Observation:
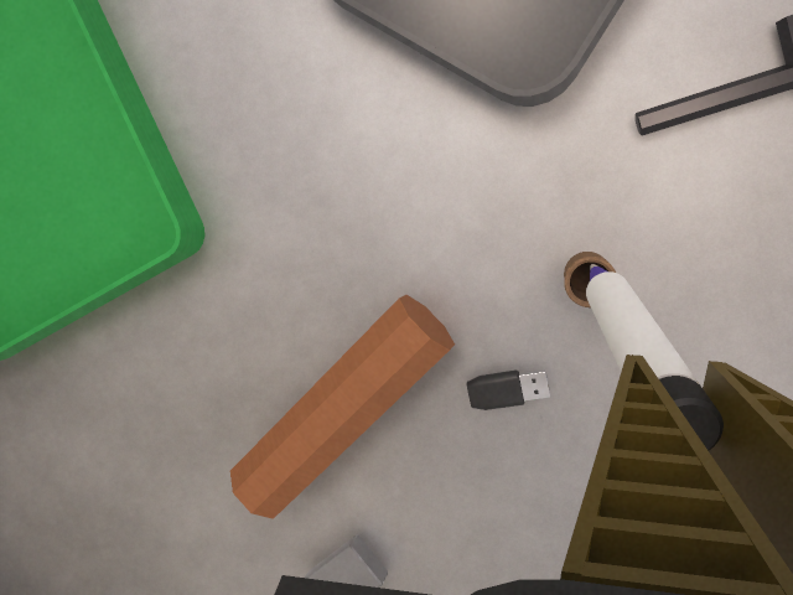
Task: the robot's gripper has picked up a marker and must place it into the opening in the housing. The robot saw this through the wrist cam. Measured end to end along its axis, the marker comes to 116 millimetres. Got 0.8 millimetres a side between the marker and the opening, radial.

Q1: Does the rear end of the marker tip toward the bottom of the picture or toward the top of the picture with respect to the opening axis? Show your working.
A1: Leading end at [592, 265]
50 mm back along its center line: [619, 312]
If it were straight, that would be at [600, 278]
The difference has a component of 34.8 px toward the bottom of the picture
At about 3.34 px/mm, that's 34.8 / 3.34 = 10.4 mm
Its rear end leans asin(10.4 / 50) = 12° that way, so its leading end points toward the top of the picture
=> Down

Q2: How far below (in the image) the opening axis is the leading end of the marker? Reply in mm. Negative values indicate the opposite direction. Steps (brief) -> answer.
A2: Leading end at [592, 265], opening at [590, 282]
Gap along the axis ≈ 1.3 mm
Pushed straight in, it lands at [592, 265]
Its miss has a component of 16.9 px toward the top of the picture
Scale that way ≈ 2.65 px/mm
Offset = 16.9 / 2.65 = 6.4 mm
=> -6.4

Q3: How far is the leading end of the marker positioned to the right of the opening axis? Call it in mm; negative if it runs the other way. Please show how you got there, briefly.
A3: Leading end at [592, 265], opening at [590, 282]
Gap along the axis ≈ 1.3 mm
Pushed straight in, it lands at [592, 265]
Its miss has a component of 0.9 px to the right
Scale that way ≈ 2.78 px/mm
Offset = 0.9 / 2.78 = 0.3 mm
=> 0.3

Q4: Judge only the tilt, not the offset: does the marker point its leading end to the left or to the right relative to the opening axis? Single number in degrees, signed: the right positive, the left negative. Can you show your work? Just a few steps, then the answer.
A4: Leading end at [592, 265]
50 mm back along its center line: [619, 312]
If it were straight, that would be at [600, 278]
The difference has a component of 21.5 px to the right
At about 3.56 px/mm, that's 21.5 / 3.56 = 6.0 mm
Its rear end leans asin(6.0 / 50) = 7° that way, so its leading end points to the left
=> -7

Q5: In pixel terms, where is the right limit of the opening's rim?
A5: [612, 282]

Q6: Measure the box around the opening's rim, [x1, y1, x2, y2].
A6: [569, 262, 612, 302]

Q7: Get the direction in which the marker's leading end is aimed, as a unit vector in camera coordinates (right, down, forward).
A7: [0.14, -0.33, 0.93]

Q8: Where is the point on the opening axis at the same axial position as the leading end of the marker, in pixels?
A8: [591, 282]
